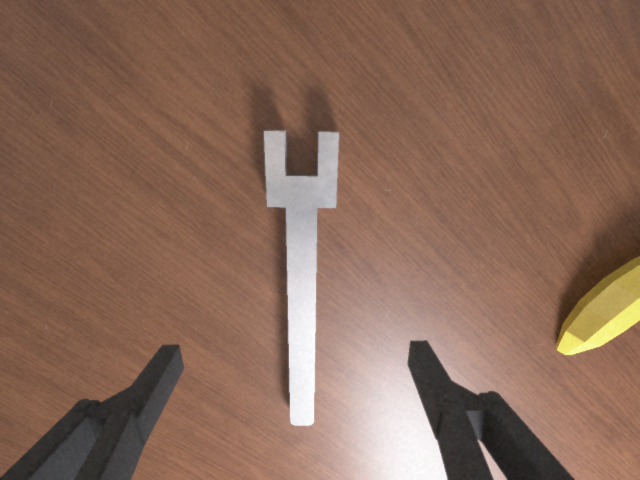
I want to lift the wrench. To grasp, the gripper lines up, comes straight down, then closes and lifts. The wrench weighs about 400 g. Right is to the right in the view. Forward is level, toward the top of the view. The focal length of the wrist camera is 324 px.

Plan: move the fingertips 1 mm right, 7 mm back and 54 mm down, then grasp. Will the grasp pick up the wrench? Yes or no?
No

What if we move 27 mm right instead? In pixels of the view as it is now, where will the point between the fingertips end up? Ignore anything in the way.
[353, 354]

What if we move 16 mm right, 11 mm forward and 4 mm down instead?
[329, 329]
